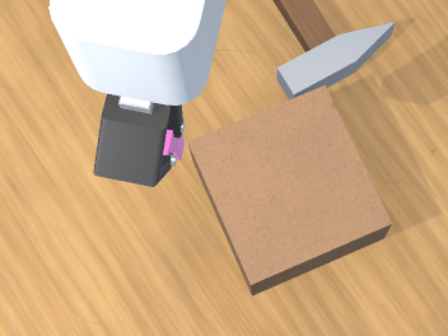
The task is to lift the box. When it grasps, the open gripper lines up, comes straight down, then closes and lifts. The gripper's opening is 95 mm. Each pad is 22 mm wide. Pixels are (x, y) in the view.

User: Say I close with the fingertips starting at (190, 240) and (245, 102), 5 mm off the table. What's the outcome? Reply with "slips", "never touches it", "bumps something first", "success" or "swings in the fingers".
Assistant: slips
